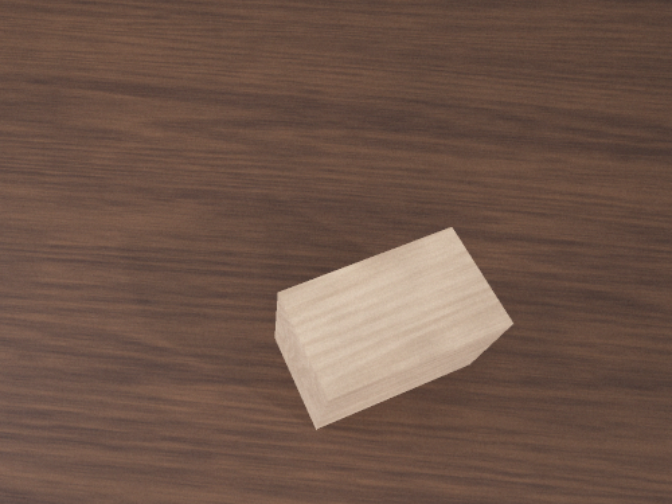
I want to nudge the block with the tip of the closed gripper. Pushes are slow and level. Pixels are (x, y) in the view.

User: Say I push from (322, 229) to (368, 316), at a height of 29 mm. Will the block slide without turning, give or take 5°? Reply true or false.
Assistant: true
